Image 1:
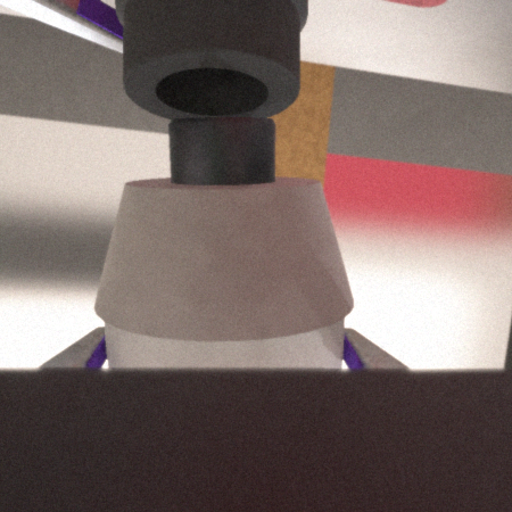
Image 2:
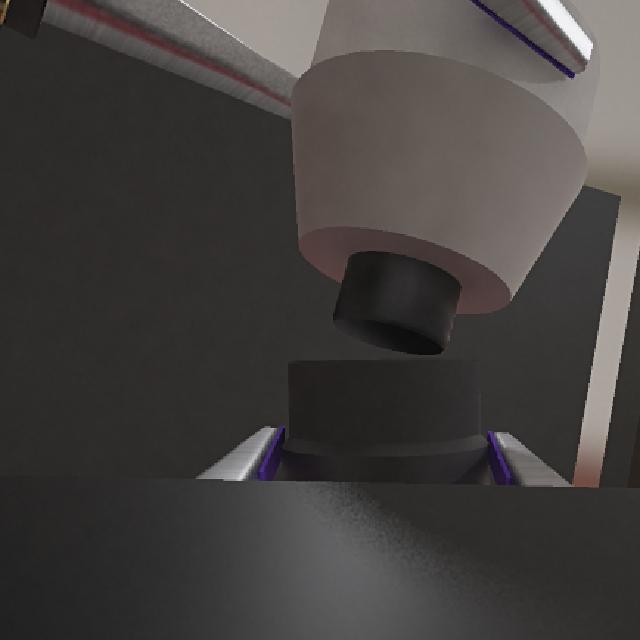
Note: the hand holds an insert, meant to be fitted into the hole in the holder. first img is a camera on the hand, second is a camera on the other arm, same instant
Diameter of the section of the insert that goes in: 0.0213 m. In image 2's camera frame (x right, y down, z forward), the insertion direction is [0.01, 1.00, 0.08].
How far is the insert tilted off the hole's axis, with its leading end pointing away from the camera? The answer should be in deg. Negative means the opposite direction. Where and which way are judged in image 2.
-11
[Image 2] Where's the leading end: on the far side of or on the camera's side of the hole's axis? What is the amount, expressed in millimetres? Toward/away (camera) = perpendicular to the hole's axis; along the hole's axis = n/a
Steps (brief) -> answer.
Image 2: leading end at [388, 337], hole at [384, 360]
Image 1: leading end at [222, 119], hole at [212, 94]
Let g be the gap along the axis, d the offset away from image 2's camera, and s the offset to the right in image 2
s ≈ 0.8 mm
In image 2 it looks 4.0 mm out along the axis: 1.0 g - 0.01 d = 4.0
In image 1 it looks 2.0 mm across the axis (right is positive): 0.86 d - 0.51 s = 2.0
Solving: g = 4.0 mm, d = 2.8 mm
Answer: Far side, 2.8 mm
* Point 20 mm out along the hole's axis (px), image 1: [211, 197]
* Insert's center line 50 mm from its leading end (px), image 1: [225, 354]
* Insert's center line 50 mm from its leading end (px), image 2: [453, 86]
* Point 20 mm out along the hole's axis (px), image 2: [382, 245]
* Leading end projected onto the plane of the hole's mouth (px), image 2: [388, 360]
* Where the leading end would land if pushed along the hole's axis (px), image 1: [222, 99]
